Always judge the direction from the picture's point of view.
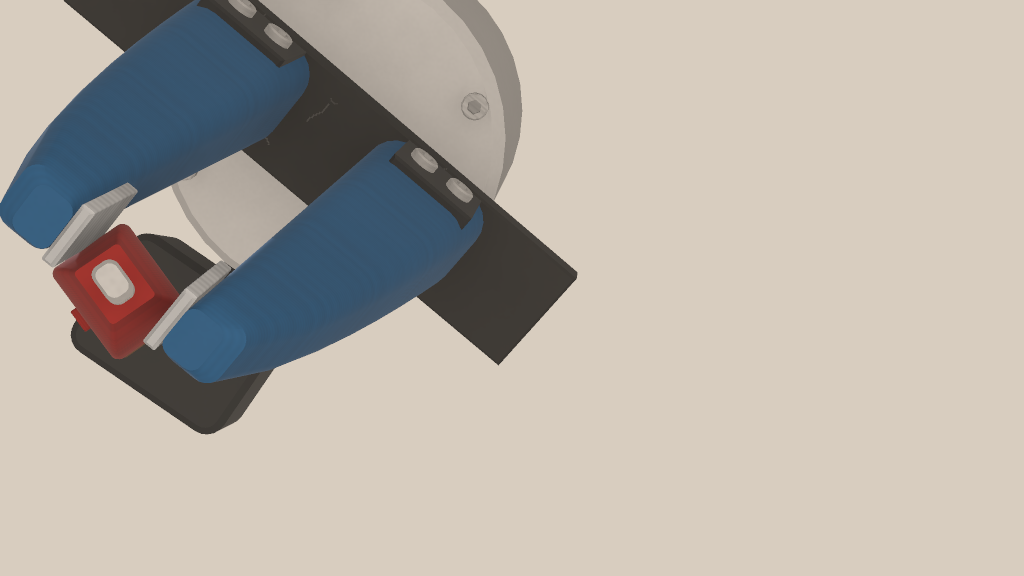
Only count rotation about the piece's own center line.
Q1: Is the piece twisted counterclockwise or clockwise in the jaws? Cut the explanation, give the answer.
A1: clockwise

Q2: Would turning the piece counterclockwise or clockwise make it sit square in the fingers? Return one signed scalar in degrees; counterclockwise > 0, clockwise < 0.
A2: 14
